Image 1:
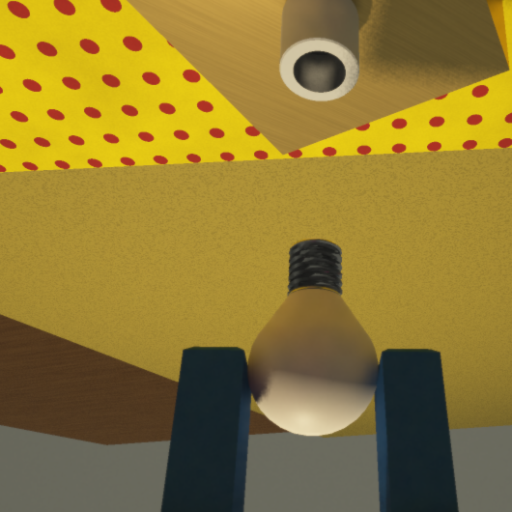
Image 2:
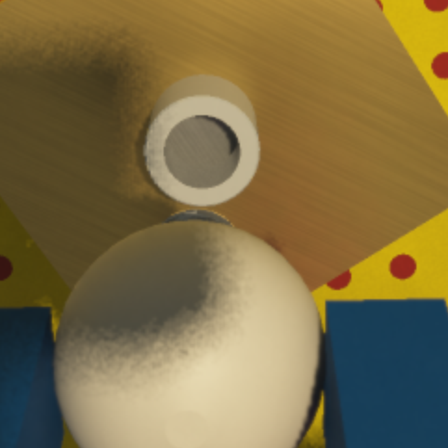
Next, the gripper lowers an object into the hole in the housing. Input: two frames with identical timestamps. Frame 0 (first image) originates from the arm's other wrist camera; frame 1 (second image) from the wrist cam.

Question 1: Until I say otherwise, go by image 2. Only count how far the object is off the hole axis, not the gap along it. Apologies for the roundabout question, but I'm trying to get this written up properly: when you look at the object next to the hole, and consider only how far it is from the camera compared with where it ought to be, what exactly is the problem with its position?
It's too close to the camera
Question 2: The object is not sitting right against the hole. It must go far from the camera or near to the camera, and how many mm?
Far from the camera, by 2 mm.
